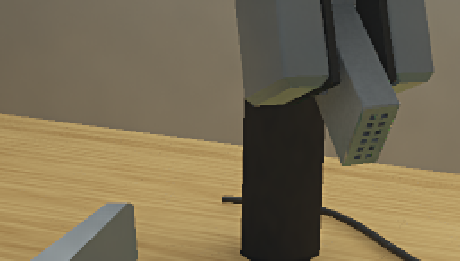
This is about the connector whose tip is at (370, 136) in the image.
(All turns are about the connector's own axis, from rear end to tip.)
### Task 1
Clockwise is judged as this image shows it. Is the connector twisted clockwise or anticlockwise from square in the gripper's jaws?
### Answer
anticlockwise
